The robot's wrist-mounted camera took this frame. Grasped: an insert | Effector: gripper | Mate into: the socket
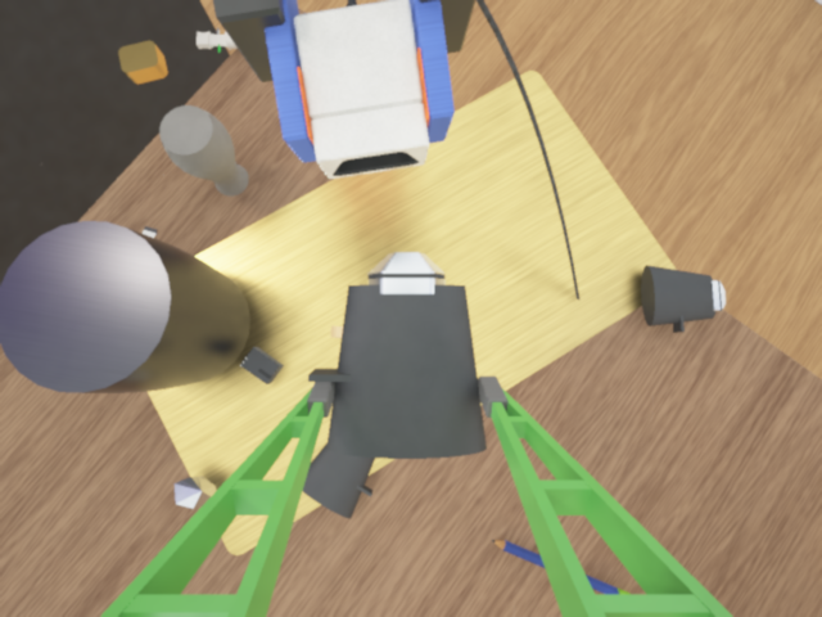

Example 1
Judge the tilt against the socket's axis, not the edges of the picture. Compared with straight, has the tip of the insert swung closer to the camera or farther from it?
farther
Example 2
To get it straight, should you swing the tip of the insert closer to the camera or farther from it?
closer
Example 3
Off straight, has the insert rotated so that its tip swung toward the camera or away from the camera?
Away from the camera
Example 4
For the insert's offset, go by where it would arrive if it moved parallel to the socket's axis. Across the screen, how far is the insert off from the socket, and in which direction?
6.3 mm to the right
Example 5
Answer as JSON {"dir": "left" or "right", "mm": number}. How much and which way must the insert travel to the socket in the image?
{"dir": "left", "mm": 6.3}
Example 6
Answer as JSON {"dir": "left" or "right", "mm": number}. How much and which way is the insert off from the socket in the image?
{"dir": "right", "mm": 6.3}
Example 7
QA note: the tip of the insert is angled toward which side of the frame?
Right
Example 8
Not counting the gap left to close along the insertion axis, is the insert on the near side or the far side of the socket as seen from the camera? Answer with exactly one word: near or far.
far
